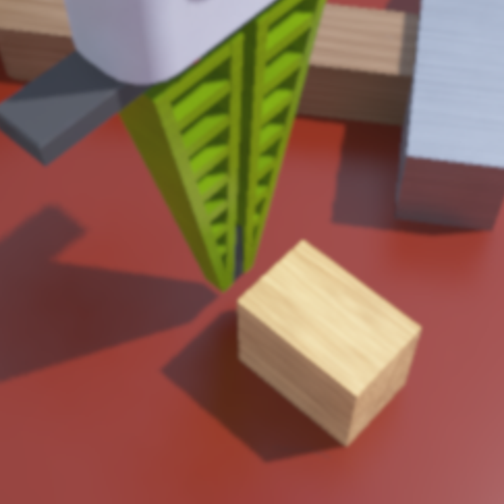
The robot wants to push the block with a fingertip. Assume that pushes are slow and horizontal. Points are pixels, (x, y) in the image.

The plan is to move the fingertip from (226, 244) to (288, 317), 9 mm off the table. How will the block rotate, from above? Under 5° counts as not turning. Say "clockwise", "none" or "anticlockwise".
none
